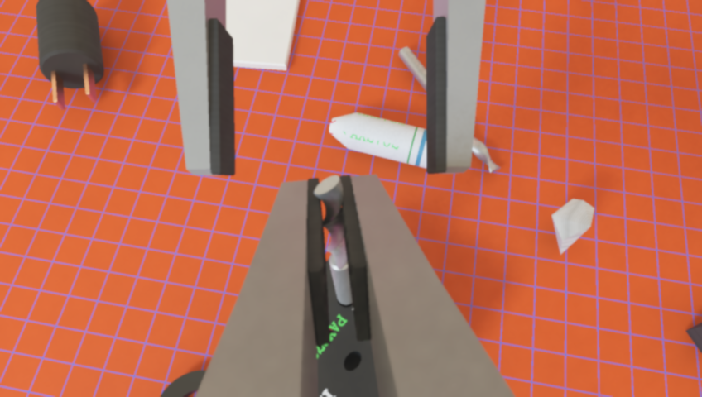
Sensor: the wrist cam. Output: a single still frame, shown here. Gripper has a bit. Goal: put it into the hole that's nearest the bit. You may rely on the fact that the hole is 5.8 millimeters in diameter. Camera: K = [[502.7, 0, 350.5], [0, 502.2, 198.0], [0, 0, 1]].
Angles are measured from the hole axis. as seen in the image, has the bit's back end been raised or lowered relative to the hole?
it's been raised.
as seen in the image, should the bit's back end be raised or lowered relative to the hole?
it should be lowered.
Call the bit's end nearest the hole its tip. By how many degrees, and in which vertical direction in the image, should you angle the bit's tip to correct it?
4° up
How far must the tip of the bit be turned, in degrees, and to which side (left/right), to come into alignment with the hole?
2 degrees, left
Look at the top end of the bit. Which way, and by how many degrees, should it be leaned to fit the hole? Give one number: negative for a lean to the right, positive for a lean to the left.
-2°
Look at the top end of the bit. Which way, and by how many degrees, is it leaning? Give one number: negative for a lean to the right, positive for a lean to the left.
+2°
